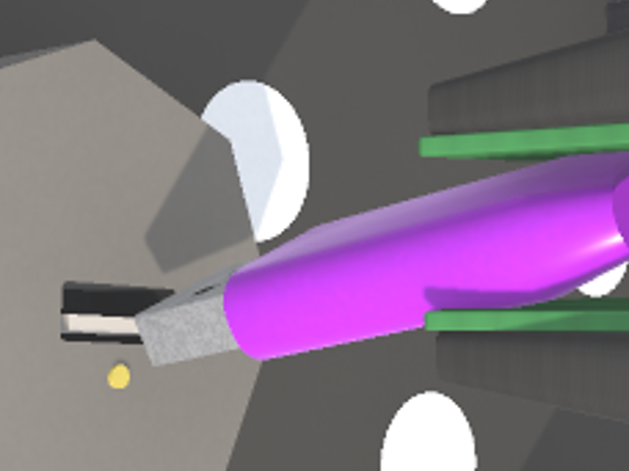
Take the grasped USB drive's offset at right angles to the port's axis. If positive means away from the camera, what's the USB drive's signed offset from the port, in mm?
+3.1 mm
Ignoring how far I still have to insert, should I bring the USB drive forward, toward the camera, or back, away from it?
I should bring it forward.
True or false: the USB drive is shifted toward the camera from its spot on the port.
False
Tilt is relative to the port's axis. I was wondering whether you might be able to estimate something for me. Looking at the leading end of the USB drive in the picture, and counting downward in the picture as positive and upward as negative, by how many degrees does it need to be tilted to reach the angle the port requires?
-9°
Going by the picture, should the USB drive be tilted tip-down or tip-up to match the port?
tip-up
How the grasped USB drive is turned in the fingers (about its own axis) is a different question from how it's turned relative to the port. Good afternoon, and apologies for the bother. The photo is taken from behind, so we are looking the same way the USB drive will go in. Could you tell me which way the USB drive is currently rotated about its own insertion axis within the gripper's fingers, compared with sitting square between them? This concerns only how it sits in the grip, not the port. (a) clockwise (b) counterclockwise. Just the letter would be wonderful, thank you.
b
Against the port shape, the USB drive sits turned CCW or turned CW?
CCW
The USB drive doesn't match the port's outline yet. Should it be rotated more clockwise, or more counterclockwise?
It should be rotated more clockwise.
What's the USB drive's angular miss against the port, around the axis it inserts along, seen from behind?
25 degrees counterclockwise
